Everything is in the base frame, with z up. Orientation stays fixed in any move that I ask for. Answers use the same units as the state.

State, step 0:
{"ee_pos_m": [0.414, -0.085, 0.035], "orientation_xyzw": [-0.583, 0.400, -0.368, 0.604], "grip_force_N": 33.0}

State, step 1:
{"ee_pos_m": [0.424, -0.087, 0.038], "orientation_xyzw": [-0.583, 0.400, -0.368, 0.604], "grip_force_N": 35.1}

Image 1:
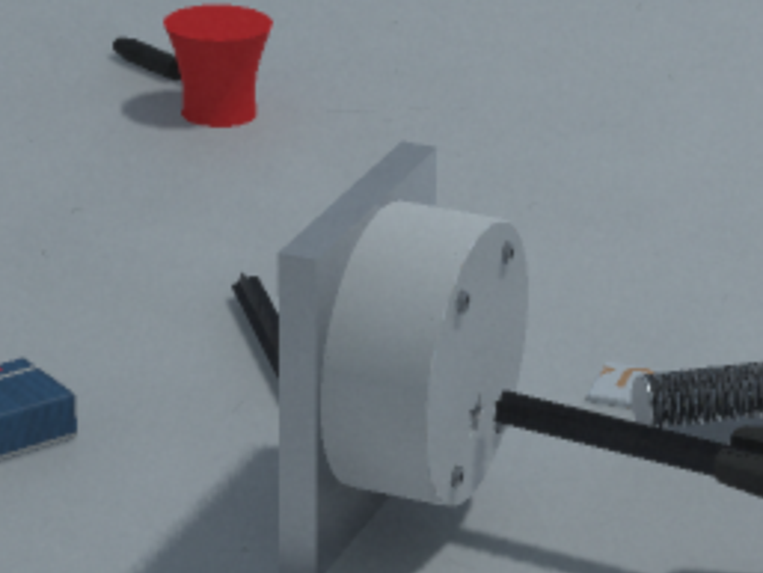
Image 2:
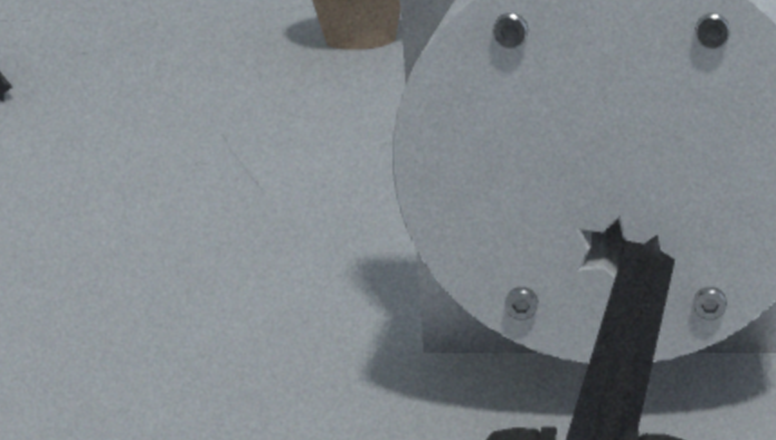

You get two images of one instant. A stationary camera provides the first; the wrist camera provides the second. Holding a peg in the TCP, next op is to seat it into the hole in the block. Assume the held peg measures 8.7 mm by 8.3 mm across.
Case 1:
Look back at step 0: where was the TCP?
[0.414, -0.085, 0.035]
